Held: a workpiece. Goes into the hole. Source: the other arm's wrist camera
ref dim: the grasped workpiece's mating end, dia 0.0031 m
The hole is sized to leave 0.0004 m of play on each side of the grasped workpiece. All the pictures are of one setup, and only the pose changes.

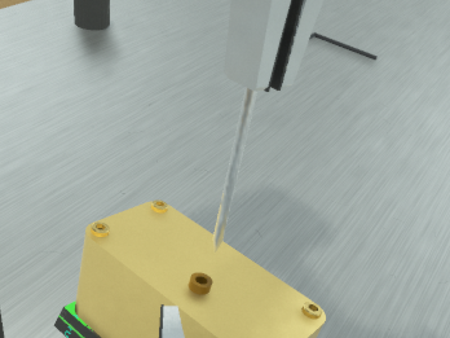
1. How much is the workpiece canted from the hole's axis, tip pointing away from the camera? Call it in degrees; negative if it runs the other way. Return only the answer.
-1
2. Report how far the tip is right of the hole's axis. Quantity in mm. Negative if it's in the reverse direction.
1.4
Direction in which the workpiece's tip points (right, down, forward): [-0.15, 0.81, 0.57]

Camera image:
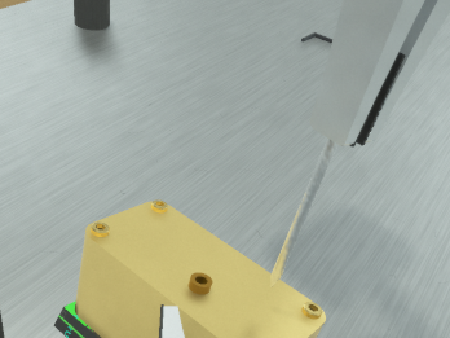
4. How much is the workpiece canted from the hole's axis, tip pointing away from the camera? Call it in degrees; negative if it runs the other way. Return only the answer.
0
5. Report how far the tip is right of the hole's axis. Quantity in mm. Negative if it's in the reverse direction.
21.5
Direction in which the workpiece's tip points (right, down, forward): [-0.22, 0.78, 0.58]

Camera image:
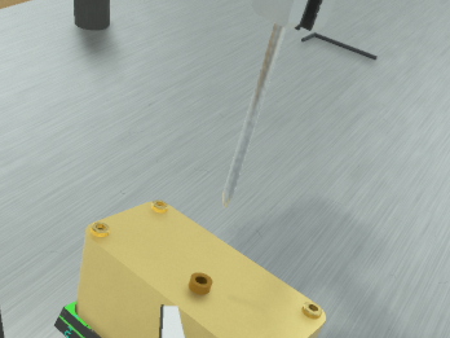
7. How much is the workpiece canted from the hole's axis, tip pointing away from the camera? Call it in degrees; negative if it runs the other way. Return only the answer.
0
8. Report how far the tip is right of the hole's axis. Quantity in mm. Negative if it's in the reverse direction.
-0.2
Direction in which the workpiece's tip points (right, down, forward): [-0.21, 0.78, 0.58]
